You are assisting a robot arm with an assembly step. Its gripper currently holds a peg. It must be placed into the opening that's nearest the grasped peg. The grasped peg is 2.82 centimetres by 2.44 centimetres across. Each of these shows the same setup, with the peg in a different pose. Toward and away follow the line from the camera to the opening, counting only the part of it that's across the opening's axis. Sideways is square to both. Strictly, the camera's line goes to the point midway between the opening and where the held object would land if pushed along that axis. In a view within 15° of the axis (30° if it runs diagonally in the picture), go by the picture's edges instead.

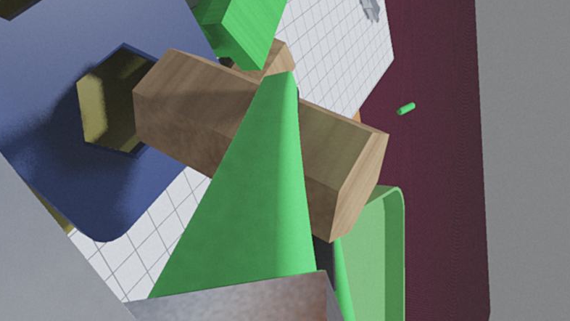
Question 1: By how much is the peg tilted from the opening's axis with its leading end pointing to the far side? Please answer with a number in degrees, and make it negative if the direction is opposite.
-14
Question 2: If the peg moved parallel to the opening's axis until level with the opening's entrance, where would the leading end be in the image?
(132, 88)

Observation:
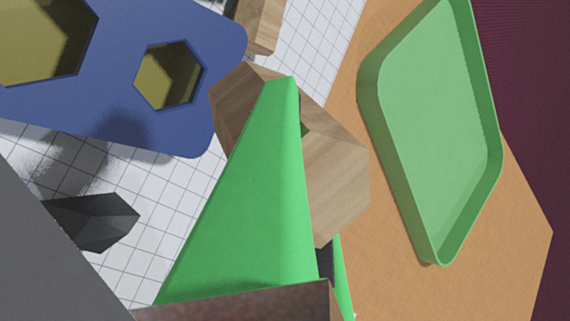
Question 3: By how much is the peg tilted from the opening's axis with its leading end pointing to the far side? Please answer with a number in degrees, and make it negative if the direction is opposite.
+17
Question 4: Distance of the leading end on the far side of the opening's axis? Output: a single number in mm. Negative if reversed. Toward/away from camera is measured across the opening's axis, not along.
-7.5
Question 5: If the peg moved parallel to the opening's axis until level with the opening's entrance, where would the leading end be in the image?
(157, 67)

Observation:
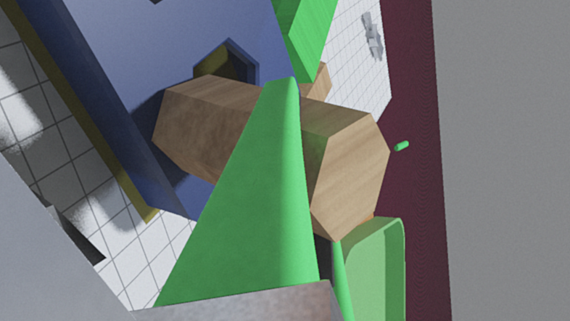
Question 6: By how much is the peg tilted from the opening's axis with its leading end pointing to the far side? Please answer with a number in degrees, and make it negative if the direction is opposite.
+7
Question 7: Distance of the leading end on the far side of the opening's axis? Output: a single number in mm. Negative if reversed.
-14.7
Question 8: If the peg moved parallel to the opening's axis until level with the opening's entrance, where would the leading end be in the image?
(189, 121)

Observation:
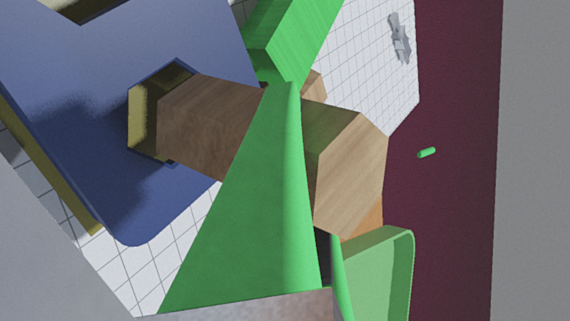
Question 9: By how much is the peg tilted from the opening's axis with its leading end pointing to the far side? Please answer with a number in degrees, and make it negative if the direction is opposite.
0
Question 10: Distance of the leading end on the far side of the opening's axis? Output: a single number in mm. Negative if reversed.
0.0
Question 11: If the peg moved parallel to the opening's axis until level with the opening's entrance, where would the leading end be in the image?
(174, 114)

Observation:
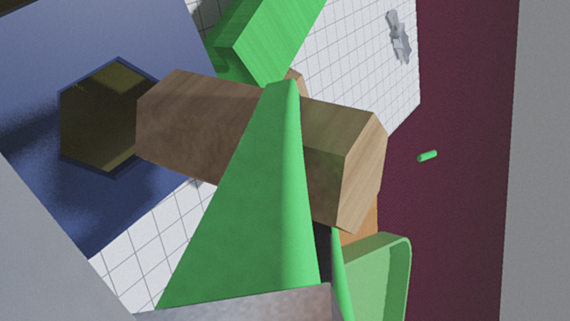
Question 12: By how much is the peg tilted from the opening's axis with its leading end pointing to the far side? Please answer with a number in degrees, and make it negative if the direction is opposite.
-13
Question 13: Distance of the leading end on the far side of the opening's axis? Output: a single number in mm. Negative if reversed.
+8.1
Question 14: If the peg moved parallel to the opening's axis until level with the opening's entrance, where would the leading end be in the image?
(151, 111)

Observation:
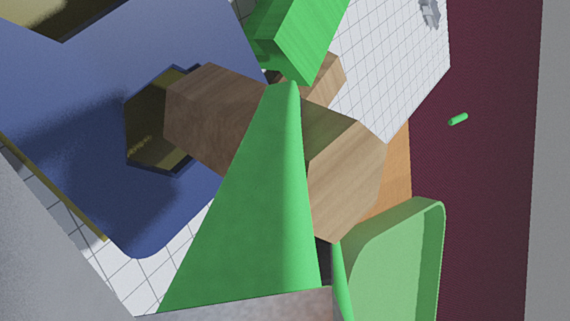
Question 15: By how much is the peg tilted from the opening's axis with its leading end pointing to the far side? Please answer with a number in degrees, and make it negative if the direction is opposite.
0
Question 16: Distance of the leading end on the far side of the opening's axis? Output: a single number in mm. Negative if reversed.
+4.7
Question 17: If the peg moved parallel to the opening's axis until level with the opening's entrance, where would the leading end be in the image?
(198, 107)

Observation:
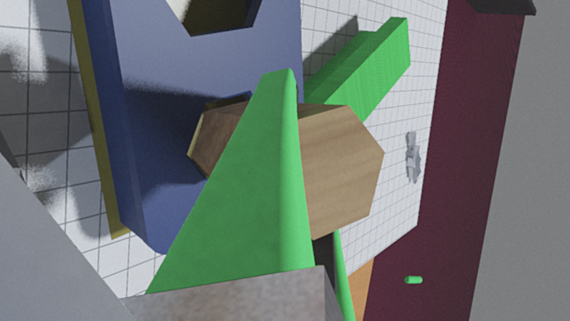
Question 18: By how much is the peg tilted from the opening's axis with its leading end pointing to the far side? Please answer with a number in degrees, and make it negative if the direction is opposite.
+20
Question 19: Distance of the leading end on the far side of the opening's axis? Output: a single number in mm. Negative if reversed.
-4.4
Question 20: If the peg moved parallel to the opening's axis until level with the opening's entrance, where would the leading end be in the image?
(221, 138)

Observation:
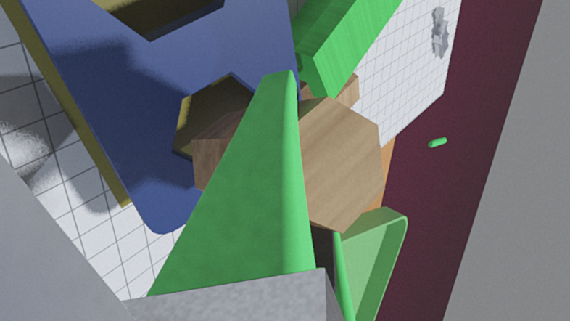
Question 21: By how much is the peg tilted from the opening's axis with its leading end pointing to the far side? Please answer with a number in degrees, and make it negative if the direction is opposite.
+30
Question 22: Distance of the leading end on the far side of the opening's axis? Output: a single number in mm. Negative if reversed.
+5.1
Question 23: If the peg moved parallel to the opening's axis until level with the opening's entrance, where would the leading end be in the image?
(215, 144)
